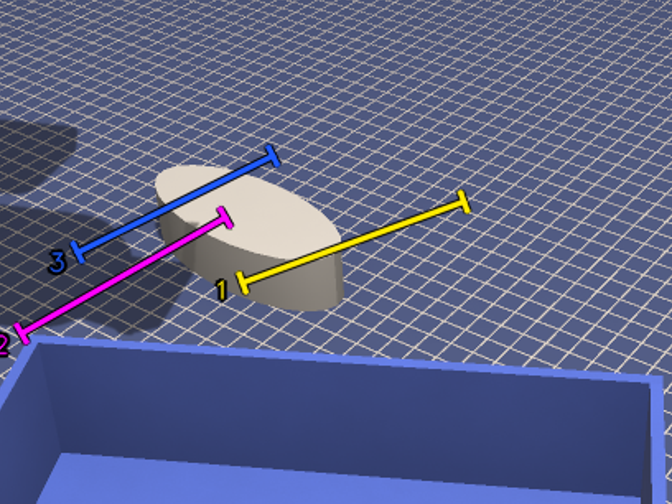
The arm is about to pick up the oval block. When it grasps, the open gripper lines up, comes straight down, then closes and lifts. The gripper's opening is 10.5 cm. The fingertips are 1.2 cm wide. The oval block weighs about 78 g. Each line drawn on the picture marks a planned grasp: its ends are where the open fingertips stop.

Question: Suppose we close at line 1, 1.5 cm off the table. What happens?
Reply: It slips out as the fingers close.
